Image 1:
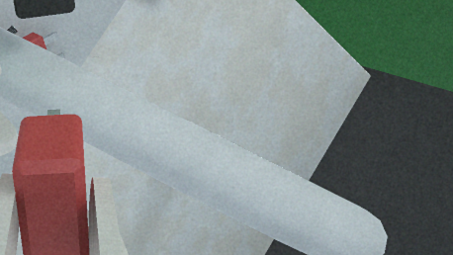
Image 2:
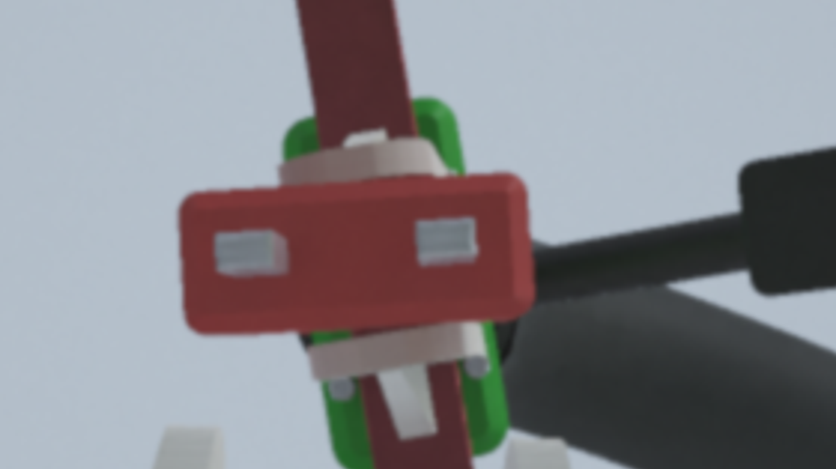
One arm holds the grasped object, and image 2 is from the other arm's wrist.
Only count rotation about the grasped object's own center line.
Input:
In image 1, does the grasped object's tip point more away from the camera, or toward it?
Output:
away
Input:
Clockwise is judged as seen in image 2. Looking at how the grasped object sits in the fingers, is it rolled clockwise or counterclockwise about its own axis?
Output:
clockwise
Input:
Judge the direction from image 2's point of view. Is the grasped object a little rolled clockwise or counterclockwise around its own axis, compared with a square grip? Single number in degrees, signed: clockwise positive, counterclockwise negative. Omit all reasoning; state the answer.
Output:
6
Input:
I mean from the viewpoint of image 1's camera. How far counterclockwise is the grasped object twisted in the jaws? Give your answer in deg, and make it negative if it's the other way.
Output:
6
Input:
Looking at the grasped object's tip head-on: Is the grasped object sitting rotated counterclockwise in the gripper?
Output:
no
